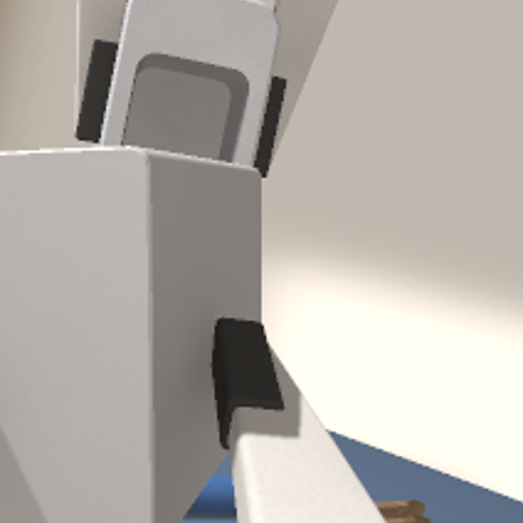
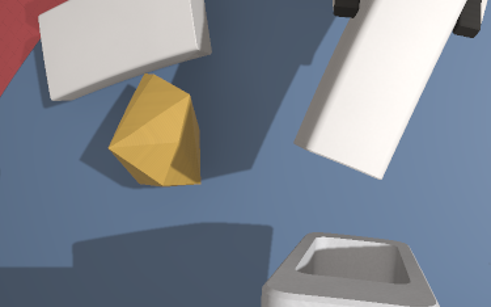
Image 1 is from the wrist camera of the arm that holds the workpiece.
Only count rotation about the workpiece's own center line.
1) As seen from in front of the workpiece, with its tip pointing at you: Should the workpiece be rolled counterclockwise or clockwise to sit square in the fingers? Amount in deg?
Counterclockwise, 8 deg
